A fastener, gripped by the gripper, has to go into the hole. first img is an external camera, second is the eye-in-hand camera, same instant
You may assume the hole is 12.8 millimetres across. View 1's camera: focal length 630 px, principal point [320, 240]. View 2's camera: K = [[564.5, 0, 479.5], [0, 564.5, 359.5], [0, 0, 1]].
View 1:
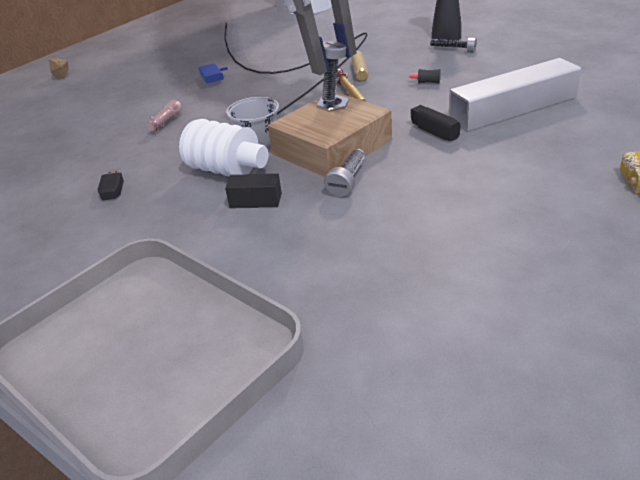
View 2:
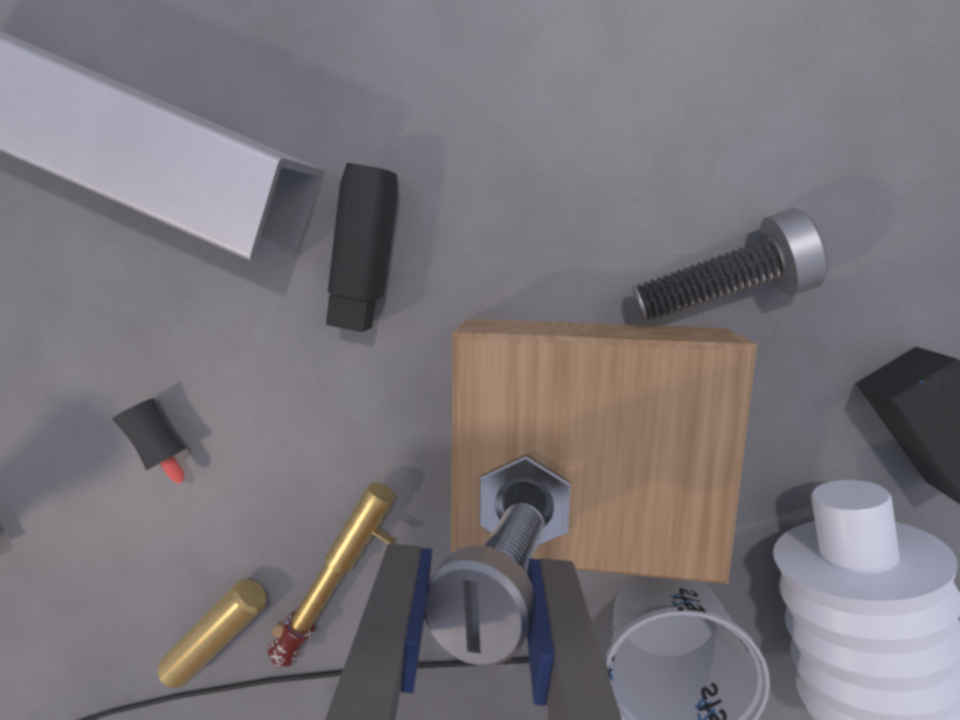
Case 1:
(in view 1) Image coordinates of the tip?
[328, 99]
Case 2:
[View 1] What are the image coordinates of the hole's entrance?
[332, 101]
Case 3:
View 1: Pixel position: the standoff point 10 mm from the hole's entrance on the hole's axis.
[331, 90]
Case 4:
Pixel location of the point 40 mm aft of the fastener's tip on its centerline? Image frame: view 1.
[332, 53]
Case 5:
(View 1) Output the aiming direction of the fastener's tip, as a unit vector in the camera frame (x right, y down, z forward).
[-0.07, 0.84, 0.55]
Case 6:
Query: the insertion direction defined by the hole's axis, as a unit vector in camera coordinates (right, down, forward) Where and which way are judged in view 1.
[0.09, 0.79, 0.60]
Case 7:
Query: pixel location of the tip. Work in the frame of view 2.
[524, 522]
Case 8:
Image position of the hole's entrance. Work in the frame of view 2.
[524, 506]
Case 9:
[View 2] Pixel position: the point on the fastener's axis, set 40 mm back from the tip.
[482, 597]
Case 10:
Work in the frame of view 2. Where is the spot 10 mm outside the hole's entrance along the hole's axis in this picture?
[521, 523]
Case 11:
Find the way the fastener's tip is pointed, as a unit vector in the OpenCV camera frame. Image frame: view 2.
[0.30, -0.13, 0.95]
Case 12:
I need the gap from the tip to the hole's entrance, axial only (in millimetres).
1.1 mm
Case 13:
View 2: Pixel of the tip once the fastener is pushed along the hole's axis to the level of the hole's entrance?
[524, 520]
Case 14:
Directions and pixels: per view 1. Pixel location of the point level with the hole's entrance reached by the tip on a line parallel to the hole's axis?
[328, 100]
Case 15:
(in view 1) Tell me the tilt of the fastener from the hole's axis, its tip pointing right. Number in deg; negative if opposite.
-9.2
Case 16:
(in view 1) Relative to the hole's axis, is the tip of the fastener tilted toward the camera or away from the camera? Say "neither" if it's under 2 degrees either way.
Toward
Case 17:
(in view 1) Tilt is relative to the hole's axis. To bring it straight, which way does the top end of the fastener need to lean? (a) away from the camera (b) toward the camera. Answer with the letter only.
b
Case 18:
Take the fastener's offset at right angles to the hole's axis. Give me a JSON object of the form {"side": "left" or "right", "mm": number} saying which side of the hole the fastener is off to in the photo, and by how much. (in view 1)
{"side": "left", "mm": 3.3}
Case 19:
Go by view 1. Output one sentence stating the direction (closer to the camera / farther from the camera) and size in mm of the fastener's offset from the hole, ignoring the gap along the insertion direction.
The fastener is 3.0 mm farther from the camera.
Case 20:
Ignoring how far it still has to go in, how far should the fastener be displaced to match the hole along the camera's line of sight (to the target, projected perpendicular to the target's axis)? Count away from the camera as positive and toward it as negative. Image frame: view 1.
-3.0 mm
